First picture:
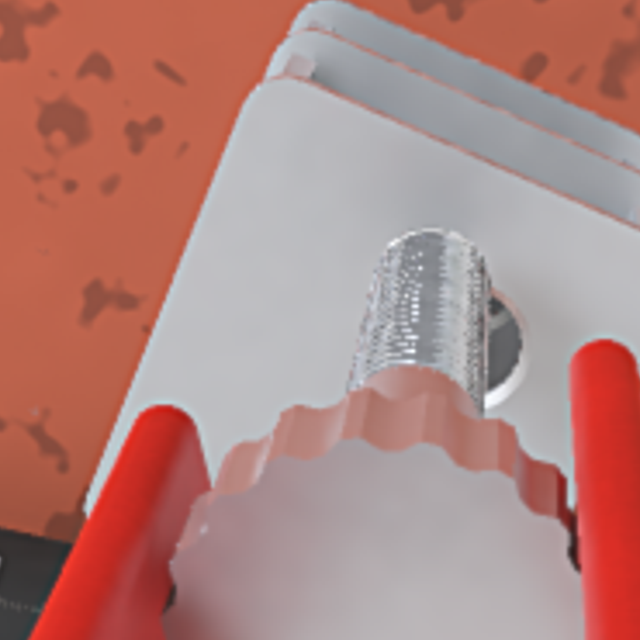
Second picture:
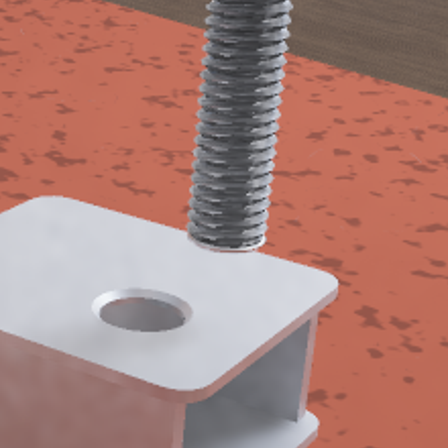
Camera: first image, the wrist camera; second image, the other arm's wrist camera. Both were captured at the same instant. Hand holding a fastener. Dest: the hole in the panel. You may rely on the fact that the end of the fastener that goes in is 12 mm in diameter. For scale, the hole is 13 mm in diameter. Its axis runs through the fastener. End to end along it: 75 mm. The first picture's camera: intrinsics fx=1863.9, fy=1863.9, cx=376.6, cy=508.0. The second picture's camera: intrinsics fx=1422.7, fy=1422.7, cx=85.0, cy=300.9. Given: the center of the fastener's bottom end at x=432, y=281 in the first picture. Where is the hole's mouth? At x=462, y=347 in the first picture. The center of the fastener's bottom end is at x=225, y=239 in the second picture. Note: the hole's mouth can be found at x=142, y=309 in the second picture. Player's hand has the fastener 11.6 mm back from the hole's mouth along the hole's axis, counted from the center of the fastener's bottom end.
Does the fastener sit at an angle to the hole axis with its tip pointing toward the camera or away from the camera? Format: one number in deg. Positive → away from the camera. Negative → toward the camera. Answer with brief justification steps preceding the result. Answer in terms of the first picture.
Tip at x=432, y=281
50 mm back along its center line: x=403, y=483
If it were straight, that would be at x=403, y=483
The difference has a component of 0.0 px toward the camera
At about 11.86 px/mm, that's 0.0 / 11.86 = 0.0 mm
Its tail end leans asin(0.0 / 50) = 0° that way
Answer: 0

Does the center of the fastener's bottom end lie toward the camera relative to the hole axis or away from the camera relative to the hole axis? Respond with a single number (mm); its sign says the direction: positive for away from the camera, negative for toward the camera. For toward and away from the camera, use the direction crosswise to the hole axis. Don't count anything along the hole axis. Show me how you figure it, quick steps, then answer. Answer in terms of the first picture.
The first picture: tip at x=432, y=281, hole at x=462, y=347
The second picture: tip at x=225, y=239, hole at x=142, y=309
Let g be the gap along the axis, d the offset away from the first picture's camera, and s the offset to the right in the first picture
s ≈ -3.9 mm
In the first picture it looks -6.3 mm out along the axis: 0.34 g + 0.94 d + 0.03 s = -6.3
In the second picture it looks 11.2 mm out along the axis: 0.91 g + 0.08 d - 0.41 s = 11.2
Solving: g = 11.5 mm, d = -10.7 mm
Answer: -10.7
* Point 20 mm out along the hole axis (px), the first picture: x=455, y=416
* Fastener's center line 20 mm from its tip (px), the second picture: x=238, y=109
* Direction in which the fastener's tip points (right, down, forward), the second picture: [-0.05, 0.91, 0.42]
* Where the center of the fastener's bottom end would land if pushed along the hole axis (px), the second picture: x=218, y=310
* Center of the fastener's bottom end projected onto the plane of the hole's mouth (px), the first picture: x=437, y=247

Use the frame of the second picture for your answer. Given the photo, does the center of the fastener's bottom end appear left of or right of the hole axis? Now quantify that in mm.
Right, 11.4 mm

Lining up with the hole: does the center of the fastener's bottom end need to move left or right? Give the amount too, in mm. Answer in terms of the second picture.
Left, 11.4 mm

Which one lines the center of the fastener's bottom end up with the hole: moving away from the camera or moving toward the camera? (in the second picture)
Toward

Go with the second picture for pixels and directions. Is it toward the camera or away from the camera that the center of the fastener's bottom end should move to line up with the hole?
Toward
